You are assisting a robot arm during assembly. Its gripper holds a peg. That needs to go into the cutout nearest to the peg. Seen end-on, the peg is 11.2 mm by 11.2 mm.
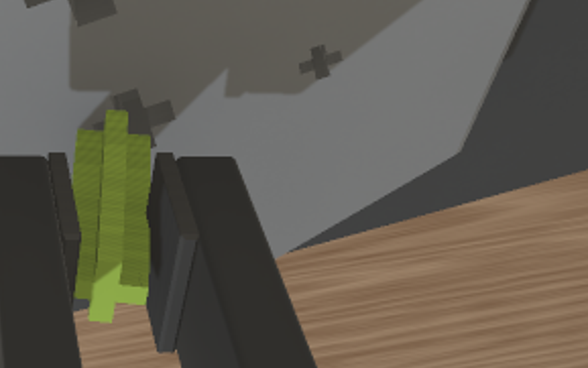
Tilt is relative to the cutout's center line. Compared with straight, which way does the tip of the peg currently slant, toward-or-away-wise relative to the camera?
Away from the camera
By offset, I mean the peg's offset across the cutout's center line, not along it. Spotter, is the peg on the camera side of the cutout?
No
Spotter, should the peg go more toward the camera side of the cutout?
Yes
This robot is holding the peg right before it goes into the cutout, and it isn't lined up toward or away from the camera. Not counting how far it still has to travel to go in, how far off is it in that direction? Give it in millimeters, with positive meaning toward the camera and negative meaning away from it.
-1.9 mm
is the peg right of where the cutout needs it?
no
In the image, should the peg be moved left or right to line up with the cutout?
Right
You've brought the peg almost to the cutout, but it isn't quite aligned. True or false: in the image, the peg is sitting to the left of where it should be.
True
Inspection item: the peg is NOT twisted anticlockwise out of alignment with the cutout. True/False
True
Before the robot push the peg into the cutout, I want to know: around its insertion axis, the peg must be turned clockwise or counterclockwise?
Counterclockwise
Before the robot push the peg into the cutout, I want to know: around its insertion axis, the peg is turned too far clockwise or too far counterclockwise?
Too far clockwise
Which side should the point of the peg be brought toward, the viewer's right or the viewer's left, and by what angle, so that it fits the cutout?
The viewer's left, 7°
